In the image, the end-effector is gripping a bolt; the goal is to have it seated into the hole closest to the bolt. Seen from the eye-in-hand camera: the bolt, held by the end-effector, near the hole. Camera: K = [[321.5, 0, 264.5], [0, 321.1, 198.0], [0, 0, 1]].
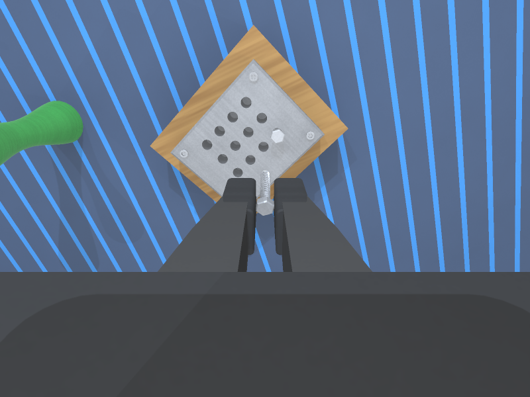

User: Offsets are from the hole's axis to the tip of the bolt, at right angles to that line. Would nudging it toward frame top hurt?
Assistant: No

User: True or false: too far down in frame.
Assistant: True

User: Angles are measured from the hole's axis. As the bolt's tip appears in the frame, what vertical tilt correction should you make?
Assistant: Tip tilted down

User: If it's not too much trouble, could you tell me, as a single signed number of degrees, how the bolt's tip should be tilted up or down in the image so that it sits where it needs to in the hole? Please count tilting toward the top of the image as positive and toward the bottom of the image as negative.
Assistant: -14.8°
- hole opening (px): (263, 146)
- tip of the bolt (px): (265, 174)
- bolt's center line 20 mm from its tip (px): (265, 205)
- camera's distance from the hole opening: 17.0 cm
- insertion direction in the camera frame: [0.00, -0.39, 0.92]
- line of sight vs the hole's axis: 13.9°

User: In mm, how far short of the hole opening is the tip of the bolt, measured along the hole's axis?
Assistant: Hard to tell from nearly end-on: about 36 to 54 mm. A look from the side would help.
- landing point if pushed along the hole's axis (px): (265, 148)
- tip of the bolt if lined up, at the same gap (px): (263, 171)
